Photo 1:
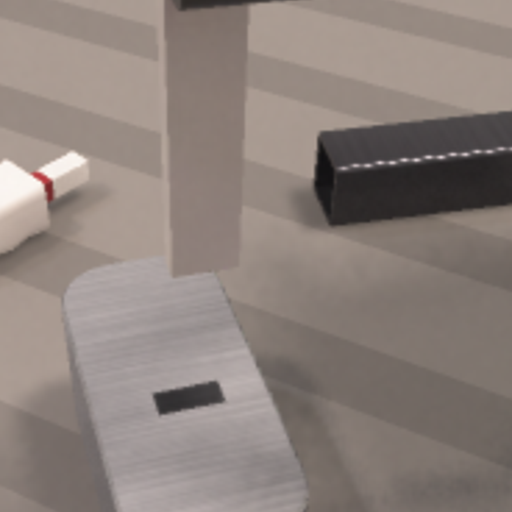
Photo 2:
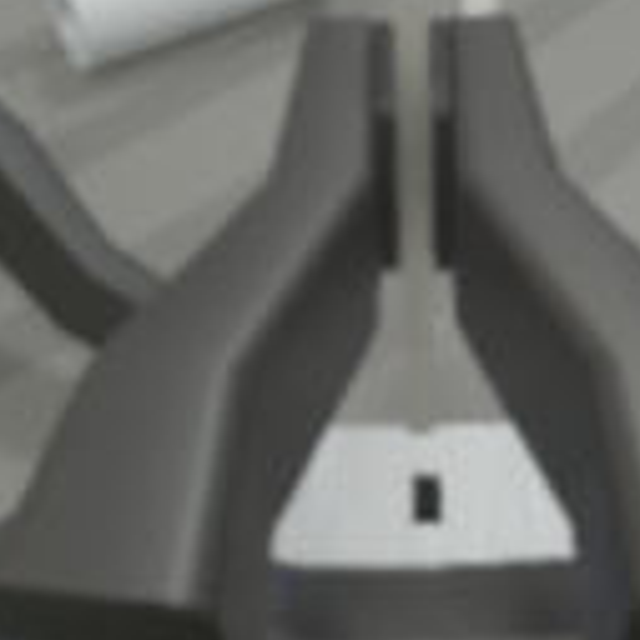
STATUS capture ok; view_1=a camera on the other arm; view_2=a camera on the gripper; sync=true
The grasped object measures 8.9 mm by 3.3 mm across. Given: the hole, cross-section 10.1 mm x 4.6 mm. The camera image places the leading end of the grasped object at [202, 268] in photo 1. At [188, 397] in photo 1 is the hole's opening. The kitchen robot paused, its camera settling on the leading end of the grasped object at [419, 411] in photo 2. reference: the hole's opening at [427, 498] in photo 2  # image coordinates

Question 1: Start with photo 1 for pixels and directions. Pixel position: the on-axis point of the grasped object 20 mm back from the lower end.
[202, 130]

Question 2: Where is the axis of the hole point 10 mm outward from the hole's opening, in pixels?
[188, 348]

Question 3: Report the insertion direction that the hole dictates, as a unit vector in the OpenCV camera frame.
[0.01, 0.65, 0.76]

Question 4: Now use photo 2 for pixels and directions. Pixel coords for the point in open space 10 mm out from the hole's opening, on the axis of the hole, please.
[426, 461]

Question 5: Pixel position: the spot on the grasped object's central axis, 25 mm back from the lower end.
[416, 287]

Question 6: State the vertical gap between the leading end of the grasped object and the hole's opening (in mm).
25

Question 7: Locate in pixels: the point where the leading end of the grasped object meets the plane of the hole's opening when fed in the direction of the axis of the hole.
[421, 508]

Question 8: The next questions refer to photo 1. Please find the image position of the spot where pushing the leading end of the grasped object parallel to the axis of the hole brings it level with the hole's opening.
[202, 399]

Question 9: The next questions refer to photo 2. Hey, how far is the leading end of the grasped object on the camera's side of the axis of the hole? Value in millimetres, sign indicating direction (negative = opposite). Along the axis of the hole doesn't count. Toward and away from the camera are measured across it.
+2

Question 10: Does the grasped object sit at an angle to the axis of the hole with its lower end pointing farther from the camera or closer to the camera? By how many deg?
0.0°

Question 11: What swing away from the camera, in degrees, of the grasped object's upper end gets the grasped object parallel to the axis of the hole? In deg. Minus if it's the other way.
0.0
